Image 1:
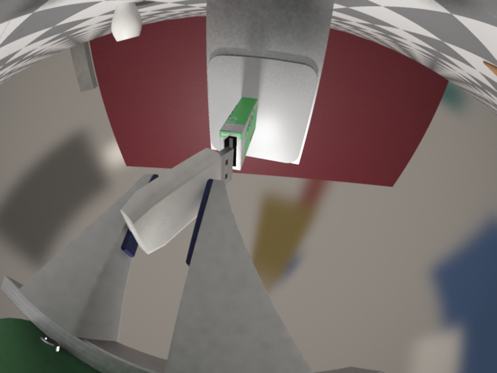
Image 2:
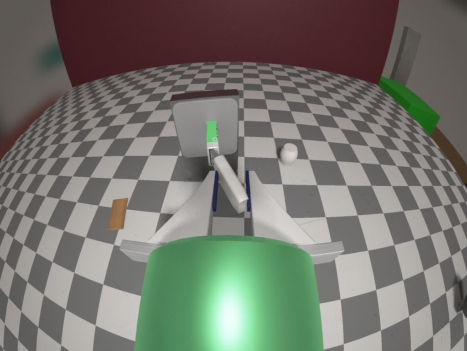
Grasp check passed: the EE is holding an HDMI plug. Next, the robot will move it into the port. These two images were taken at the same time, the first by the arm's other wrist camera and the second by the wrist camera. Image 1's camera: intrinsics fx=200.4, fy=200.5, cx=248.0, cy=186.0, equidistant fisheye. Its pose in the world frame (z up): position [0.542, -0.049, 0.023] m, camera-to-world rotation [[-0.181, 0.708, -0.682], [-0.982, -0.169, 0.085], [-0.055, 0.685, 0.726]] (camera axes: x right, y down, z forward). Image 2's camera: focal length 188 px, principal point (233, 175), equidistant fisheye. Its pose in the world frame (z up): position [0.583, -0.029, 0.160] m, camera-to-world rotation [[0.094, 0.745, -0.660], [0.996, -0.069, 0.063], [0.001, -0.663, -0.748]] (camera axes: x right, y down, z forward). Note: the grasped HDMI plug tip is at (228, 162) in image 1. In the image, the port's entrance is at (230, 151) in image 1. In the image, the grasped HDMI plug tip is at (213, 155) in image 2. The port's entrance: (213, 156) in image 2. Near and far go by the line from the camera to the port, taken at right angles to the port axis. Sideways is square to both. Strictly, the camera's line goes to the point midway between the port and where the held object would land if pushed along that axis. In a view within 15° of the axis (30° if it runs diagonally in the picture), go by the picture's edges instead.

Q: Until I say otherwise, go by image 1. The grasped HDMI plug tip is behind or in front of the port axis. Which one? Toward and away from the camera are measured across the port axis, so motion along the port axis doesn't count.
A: Behind

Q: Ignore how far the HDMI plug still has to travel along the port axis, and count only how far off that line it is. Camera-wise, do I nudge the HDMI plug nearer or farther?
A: nearer

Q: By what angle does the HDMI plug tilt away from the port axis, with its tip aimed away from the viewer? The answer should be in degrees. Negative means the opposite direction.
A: 0

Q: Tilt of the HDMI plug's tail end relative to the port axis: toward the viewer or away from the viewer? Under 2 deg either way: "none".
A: none

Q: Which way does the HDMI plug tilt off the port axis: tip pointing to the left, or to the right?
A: Right
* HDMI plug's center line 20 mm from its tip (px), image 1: (191, 189)
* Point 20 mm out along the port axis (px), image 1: (213, 189)
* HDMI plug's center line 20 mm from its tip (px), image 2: (226, 177)
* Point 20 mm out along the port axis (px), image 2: (215, 177)
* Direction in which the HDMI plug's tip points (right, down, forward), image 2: [-0.46, -0.74, 0.49]
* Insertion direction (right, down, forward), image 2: [-0.12, -0.74, 0.66]
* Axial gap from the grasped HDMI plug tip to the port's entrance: 2 mm
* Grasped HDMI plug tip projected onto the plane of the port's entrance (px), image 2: (213, 153)
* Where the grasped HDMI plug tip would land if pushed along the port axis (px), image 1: (230, 158)
